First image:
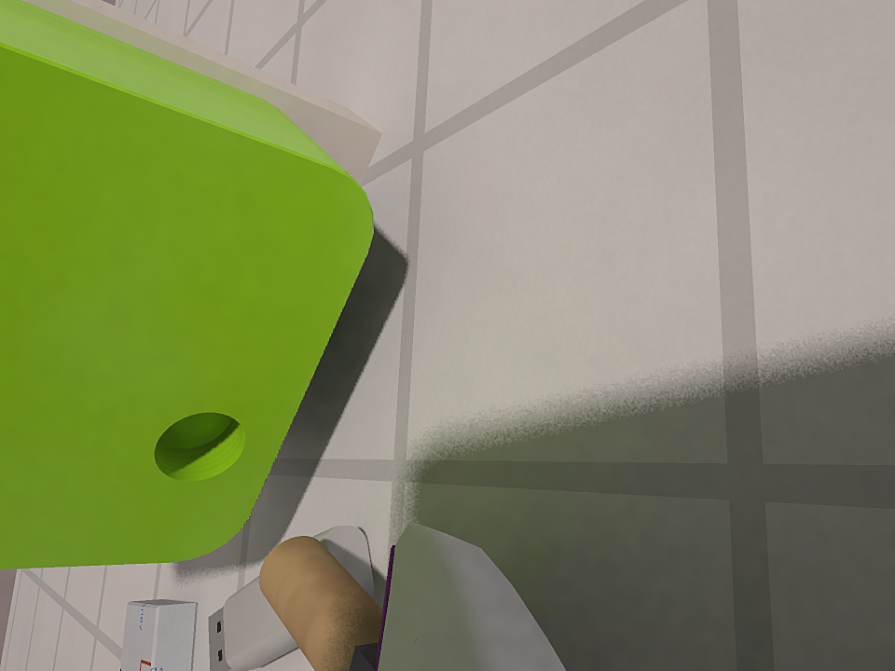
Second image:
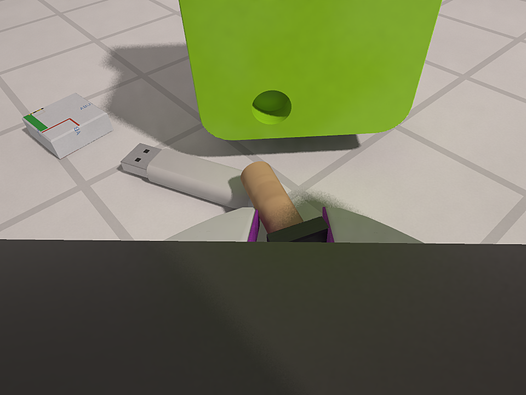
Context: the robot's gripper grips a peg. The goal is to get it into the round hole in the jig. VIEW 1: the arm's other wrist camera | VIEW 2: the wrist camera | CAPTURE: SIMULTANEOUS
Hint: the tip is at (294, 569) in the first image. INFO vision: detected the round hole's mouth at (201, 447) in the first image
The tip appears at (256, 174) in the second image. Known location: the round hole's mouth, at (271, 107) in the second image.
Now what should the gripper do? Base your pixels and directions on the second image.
Swing the peg's back end 19° left, pivoting on its tip. Shift the peg 6.5 mm right and 11.7 mm to the near side. Then guide it straight in.
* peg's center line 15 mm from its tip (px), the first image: (339, 627)
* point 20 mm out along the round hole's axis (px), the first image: (231, 543)
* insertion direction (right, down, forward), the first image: [-0.46, -0.51, 0.72]
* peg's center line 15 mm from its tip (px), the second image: (273, 206)
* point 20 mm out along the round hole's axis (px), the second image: (275, 146)
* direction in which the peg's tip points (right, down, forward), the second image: [-0.36, -0.66, 0.66]
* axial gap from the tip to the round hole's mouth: 19.2 mm
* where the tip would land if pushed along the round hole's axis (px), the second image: (254, 137)
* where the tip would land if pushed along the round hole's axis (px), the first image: (260, 481)
